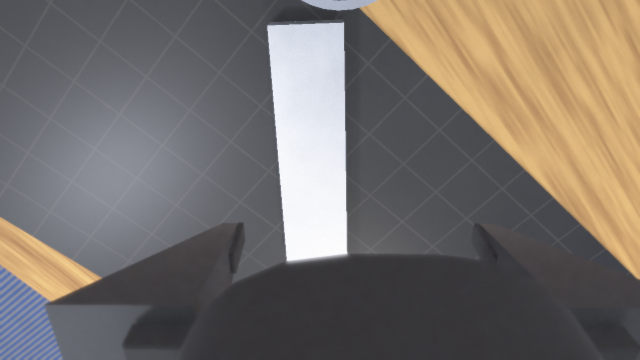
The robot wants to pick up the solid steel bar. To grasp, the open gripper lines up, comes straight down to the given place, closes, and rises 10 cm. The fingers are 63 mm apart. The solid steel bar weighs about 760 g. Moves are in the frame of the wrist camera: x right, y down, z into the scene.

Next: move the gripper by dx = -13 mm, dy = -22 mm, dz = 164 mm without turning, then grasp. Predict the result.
It's held firmly, and lifts cleanly.

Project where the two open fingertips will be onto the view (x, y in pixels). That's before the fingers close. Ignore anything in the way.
(267, 167) and (365, 168)

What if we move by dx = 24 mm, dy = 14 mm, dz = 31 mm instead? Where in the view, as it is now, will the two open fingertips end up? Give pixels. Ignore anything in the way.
(330, 260) and (512, 261)

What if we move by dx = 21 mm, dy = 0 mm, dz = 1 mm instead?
(321, 230) and (546, 231)

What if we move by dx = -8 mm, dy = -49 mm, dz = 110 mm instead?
(264, 112) and (385, 112)
